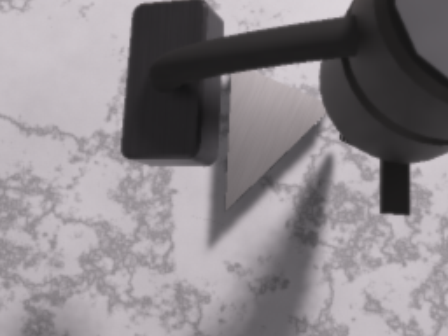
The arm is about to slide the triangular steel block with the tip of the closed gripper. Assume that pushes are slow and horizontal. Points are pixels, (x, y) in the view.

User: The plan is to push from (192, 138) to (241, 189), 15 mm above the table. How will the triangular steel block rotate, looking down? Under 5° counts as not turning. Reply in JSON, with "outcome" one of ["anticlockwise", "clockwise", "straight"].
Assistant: {"outcome": "anticlockwise"}
